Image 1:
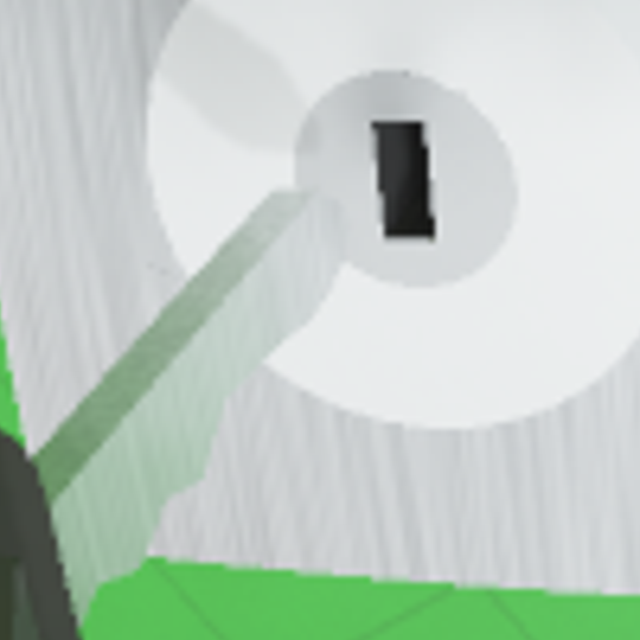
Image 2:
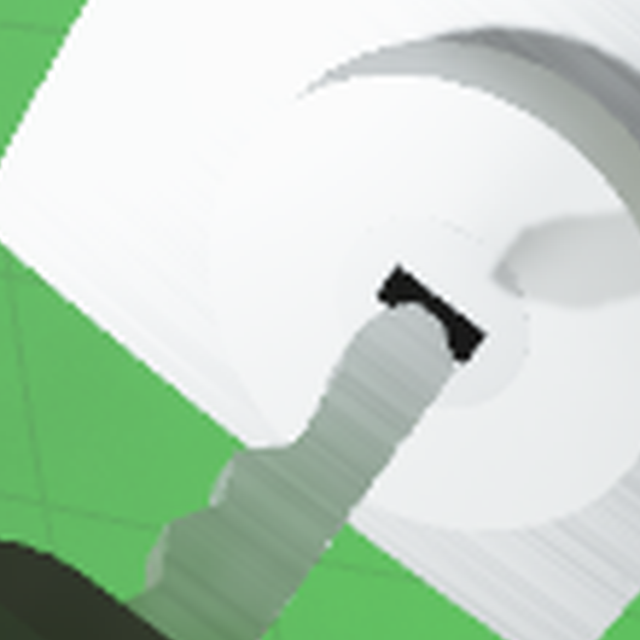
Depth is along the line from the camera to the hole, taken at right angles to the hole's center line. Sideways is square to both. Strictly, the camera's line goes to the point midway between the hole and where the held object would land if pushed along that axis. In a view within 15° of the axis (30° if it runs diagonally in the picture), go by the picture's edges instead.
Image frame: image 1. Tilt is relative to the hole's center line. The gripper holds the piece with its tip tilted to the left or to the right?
The tip is tilted to the right.
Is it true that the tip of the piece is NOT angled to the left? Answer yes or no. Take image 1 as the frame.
yes
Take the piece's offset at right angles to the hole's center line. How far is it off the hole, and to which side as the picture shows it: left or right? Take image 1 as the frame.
2.6 mm to the left
